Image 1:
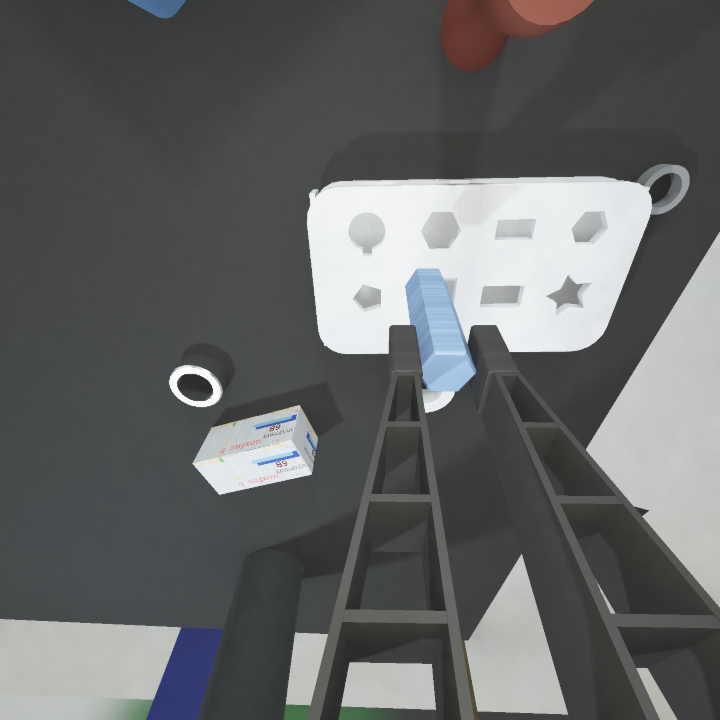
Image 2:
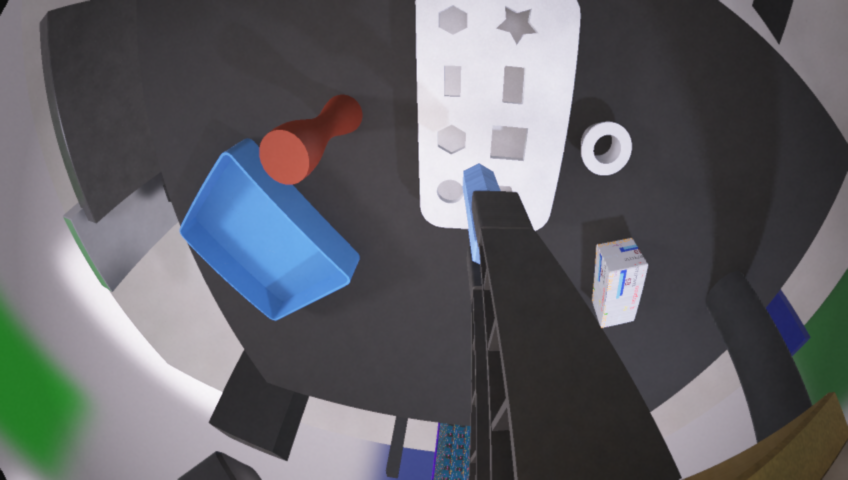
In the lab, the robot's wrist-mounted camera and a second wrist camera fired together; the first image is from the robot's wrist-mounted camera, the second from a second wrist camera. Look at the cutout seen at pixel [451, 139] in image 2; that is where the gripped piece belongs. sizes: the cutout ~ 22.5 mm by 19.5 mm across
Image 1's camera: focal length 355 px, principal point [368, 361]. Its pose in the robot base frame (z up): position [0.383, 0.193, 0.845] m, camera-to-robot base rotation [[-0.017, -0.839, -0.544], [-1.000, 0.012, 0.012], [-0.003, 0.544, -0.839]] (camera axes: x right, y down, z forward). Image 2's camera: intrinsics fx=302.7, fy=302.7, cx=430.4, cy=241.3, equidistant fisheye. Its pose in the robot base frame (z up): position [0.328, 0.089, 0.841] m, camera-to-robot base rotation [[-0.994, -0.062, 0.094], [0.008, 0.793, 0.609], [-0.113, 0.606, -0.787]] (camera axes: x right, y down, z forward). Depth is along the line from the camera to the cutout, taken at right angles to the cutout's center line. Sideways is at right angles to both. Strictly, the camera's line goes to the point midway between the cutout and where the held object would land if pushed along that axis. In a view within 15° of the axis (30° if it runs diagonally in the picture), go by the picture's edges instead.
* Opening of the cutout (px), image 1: [440, 230]
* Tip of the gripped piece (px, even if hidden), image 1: [425, 284]
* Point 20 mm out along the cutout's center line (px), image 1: [447, 240]
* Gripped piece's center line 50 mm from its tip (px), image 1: [439, 343]
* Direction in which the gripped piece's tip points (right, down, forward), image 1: [0.02, -0.62, 0.78]
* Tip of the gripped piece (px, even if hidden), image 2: [477, 178]
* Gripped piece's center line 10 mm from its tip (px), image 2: [479, 185]
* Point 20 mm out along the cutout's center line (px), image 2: [449, 149]
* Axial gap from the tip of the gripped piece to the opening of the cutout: 35.2 mm
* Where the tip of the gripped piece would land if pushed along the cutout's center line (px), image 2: [476, 156]
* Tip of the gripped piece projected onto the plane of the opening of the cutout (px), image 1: [417, 263]
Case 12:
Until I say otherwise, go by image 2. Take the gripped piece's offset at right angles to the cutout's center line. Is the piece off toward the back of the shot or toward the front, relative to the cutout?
Toward the back
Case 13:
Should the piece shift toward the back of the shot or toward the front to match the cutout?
Toward the front
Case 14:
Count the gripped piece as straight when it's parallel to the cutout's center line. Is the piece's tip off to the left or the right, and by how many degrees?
The left, 5°
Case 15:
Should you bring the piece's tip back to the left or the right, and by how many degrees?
The right, 5°
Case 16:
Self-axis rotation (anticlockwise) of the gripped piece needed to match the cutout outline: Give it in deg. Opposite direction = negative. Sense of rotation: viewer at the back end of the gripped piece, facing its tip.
0
